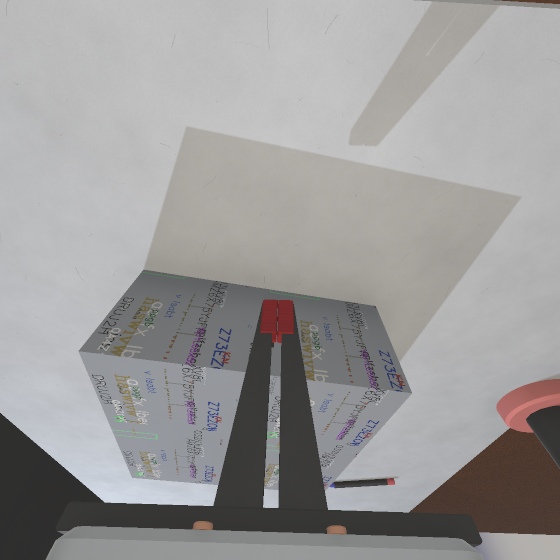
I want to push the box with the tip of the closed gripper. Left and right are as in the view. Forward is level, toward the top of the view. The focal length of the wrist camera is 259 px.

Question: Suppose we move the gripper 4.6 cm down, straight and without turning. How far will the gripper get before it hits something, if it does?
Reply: All the way

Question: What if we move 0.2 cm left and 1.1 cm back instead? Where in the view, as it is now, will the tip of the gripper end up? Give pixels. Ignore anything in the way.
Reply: (275, 317)

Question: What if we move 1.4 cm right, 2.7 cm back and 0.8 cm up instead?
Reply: (300, 345)

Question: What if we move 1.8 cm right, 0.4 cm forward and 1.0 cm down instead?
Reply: (307, 290)

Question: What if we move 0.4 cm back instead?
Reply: (278, 309)
